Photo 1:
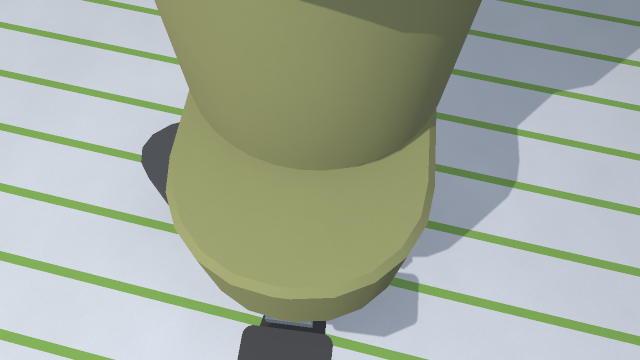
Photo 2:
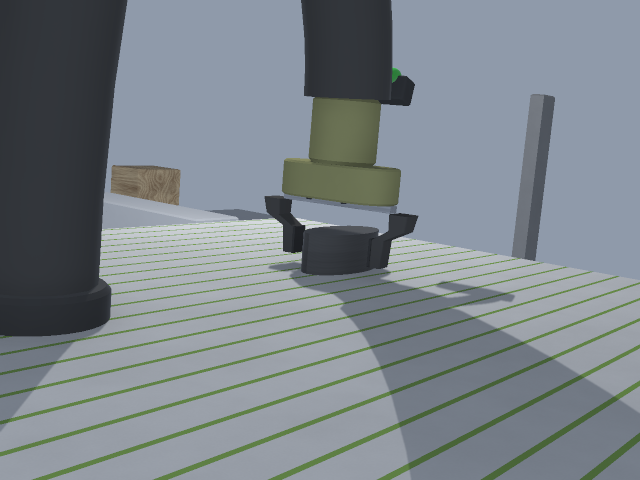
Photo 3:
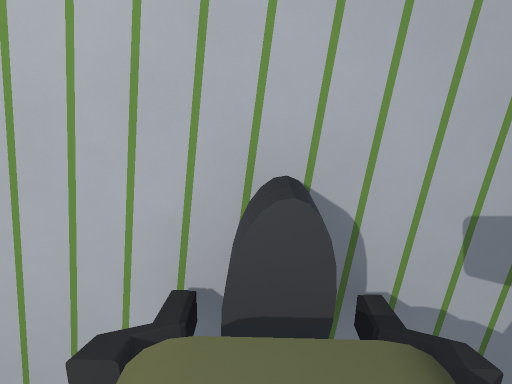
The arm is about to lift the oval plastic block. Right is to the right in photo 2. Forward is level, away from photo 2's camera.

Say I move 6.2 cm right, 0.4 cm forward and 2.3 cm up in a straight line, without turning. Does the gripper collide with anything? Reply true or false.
true
